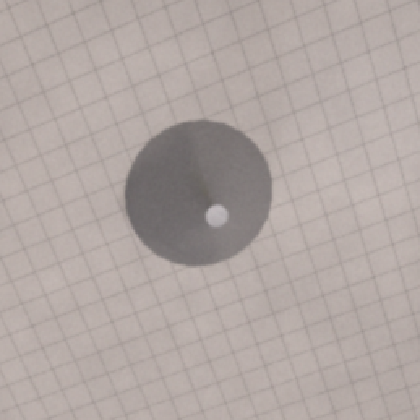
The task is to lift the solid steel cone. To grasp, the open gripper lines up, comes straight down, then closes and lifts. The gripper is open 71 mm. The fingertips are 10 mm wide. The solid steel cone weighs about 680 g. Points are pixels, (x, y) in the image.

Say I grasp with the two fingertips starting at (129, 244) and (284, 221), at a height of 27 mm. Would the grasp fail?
Yes
